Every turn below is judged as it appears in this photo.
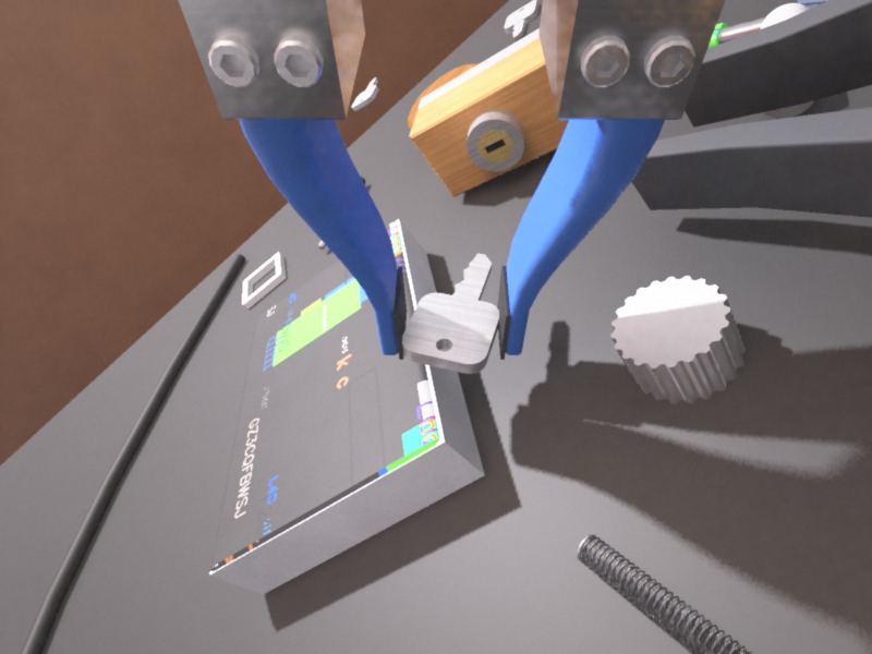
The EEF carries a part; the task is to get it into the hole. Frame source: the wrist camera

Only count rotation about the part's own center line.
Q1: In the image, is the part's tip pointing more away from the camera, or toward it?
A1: away
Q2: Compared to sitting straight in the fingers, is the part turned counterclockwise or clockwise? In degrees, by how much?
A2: counterclockwise, 1 degree
